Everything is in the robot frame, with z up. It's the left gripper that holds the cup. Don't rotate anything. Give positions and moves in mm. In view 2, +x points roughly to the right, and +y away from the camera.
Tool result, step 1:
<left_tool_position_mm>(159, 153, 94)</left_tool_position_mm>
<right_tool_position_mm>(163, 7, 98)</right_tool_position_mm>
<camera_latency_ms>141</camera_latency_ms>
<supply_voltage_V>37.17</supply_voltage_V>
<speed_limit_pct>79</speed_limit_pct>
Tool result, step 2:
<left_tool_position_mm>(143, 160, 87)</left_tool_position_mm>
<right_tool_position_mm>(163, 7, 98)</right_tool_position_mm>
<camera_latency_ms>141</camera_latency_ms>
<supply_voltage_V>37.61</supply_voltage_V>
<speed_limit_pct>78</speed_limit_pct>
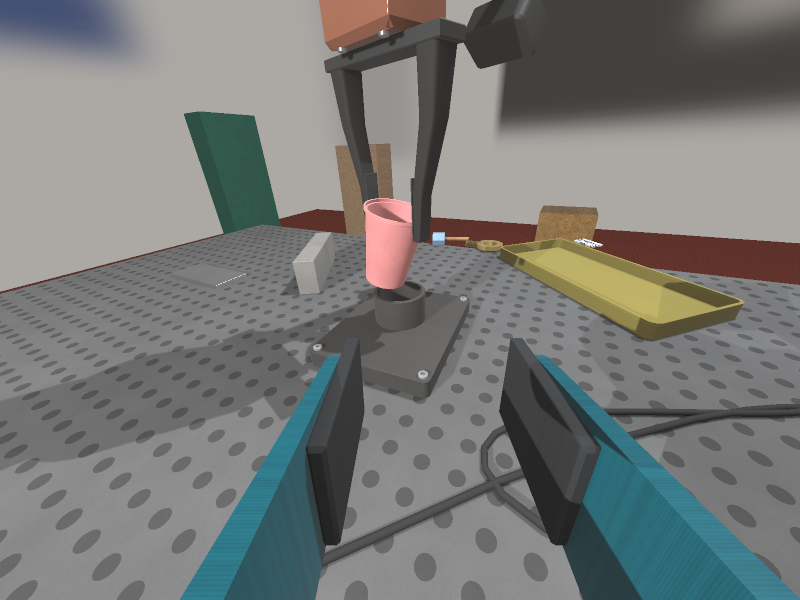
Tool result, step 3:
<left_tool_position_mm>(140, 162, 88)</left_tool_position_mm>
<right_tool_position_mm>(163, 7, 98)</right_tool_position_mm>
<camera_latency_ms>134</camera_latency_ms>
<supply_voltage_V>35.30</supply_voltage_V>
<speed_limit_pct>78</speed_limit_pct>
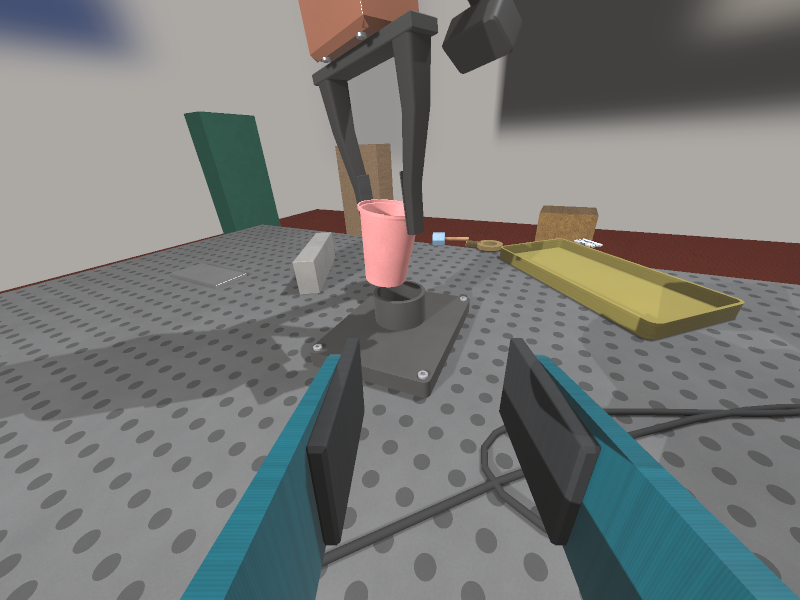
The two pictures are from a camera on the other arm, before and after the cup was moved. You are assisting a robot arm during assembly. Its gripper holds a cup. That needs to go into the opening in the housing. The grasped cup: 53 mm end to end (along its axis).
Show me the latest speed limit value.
78%

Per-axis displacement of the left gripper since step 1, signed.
(-19, 9, -6)

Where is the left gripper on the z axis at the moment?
88
